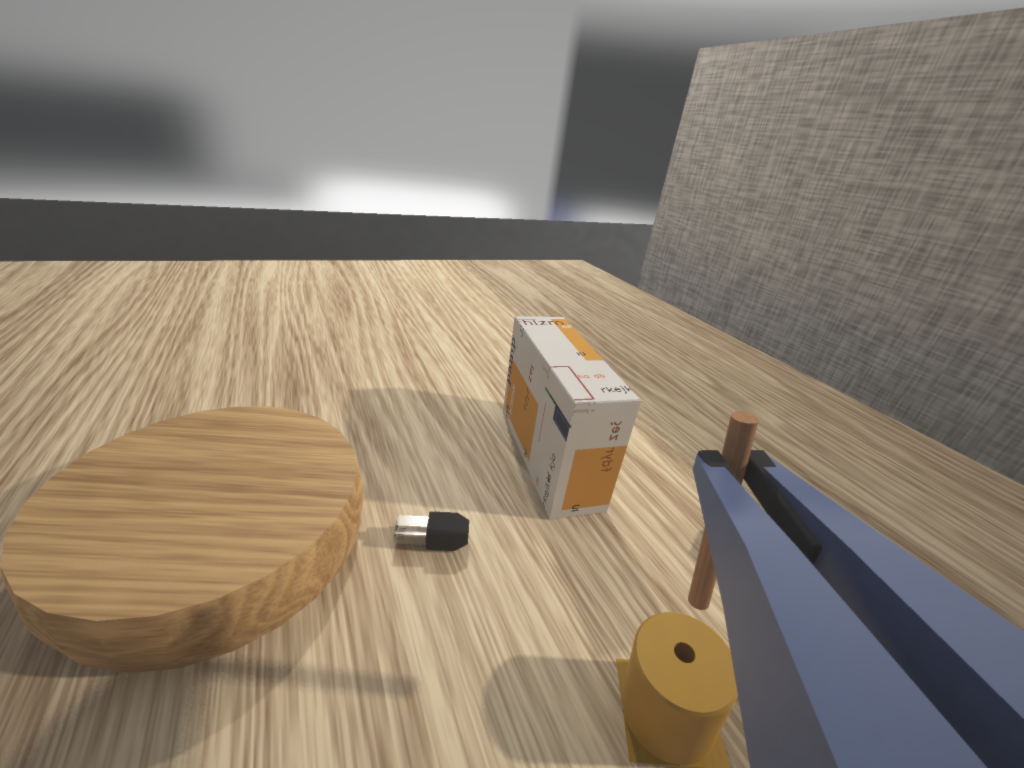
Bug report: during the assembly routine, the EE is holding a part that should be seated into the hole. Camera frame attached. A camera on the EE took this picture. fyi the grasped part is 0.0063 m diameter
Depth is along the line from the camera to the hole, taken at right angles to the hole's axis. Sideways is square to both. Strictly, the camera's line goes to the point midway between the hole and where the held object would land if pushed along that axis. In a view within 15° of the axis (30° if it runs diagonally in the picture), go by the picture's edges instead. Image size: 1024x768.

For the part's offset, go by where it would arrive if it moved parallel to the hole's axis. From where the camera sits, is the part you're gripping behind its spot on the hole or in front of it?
Behind
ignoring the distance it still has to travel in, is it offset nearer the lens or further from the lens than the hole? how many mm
further from the lens, 1 mm
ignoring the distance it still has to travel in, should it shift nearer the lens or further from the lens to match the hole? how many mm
nearer the lens, 1 mm
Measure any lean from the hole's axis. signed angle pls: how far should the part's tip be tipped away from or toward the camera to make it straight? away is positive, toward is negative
+3°
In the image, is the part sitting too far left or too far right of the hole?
Left
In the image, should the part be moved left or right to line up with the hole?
Right
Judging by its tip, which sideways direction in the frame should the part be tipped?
Left
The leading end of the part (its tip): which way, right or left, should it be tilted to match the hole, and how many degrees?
Left, 3°
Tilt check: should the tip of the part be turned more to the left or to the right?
left
